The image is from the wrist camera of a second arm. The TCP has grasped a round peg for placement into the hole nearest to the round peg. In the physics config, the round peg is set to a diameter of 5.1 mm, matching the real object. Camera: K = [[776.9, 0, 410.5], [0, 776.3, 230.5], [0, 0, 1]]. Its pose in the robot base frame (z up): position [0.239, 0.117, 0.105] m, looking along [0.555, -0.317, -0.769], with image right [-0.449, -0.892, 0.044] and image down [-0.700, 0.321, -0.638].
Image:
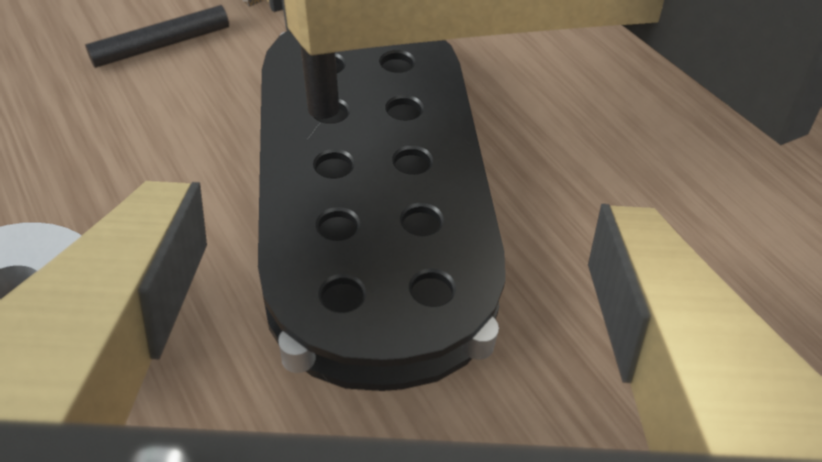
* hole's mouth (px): [333, 163]
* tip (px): [323, 109]
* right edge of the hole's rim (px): [352, 162]
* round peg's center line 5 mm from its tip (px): [321, 83]
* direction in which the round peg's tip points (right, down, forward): [0.00, 0.69, 0.72]
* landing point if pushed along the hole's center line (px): [326, 161]

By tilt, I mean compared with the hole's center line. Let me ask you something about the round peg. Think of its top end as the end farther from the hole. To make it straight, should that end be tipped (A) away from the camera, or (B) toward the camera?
B

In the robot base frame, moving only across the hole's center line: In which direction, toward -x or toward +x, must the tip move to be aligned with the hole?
-x

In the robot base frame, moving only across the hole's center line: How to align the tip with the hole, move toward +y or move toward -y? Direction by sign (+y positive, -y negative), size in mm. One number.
-1

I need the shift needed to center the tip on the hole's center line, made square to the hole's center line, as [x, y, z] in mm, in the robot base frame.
[-1.0, -0.9, 0.0]

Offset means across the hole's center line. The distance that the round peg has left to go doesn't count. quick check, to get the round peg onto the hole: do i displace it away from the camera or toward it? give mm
toward the camera, 1 mm

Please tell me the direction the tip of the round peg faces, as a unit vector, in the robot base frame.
[-0.09, 0.00, -1.00]

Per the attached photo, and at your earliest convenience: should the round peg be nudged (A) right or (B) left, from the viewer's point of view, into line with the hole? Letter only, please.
A

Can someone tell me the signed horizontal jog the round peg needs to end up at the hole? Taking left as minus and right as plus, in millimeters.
+1 mm
